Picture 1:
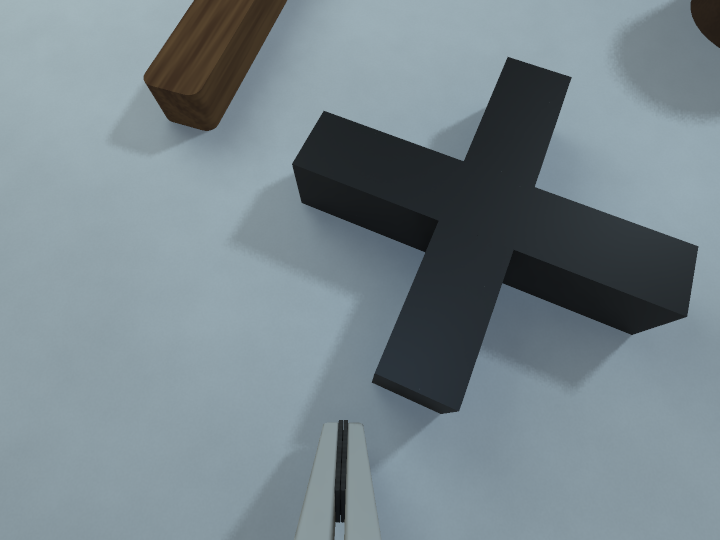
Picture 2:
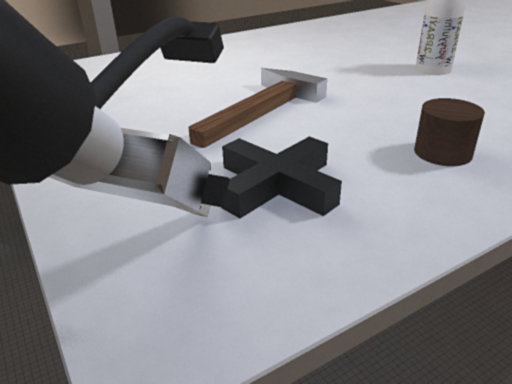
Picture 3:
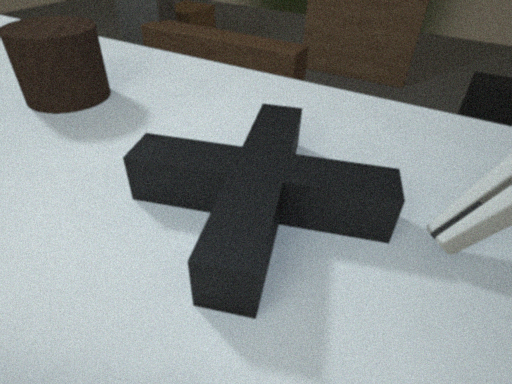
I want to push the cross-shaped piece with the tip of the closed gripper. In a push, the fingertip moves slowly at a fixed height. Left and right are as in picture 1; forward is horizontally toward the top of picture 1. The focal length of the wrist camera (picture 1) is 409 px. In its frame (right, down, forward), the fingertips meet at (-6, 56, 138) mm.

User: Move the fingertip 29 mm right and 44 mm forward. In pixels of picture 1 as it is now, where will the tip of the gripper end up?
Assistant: (423, 308)

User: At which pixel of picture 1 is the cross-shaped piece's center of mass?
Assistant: (476, 222)

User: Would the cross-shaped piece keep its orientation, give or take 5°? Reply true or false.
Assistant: true
